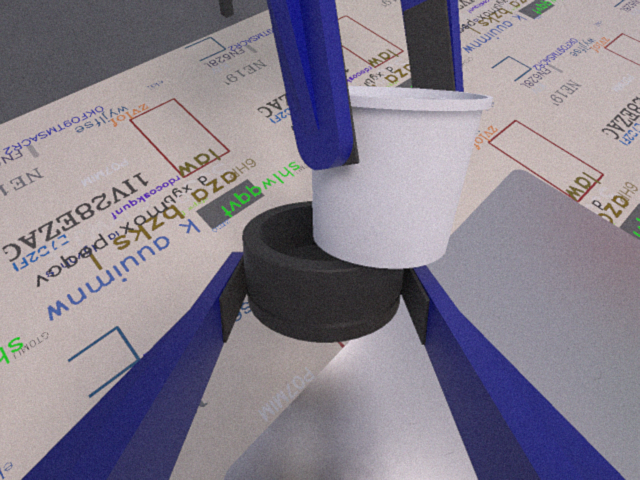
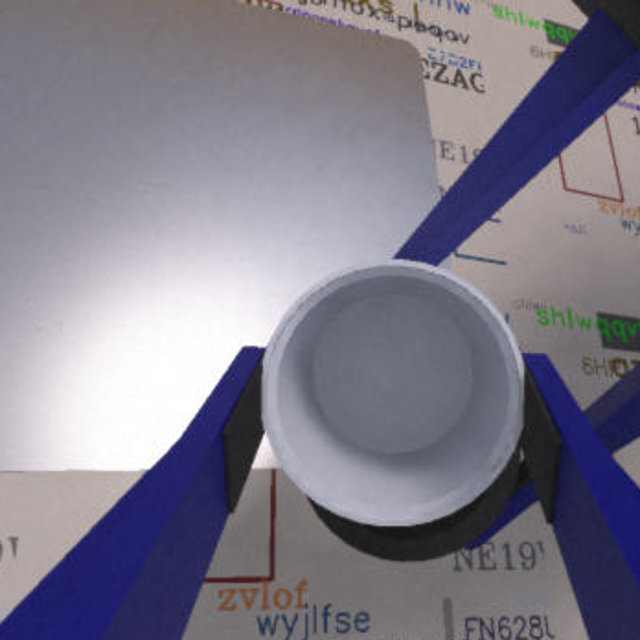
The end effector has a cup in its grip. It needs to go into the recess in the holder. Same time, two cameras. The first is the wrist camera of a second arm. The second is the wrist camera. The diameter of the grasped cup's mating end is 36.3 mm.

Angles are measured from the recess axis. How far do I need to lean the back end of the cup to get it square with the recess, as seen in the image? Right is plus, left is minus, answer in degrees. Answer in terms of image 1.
-2°

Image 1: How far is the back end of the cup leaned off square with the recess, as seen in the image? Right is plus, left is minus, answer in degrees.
2°

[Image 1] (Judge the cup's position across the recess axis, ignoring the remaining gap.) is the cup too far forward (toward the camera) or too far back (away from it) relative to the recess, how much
too far forward, 8 mm

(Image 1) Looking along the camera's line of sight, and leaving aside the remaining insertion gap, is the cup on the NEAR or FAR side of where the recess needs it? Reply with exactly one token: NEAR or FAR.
NEAR

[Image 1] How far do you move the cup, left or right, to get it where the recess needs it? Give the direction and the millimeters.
16 mm left

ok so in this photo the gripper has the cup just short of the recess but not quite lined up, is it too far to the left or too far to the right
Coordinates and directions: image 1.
too far to the right

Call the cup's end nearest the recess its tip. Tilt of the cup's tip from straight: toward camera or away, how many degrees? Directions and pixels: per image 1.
Toward, 2°

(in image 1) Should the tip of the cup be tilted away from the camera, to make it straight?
Yes

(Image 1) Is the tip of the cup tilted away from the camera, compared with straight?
No
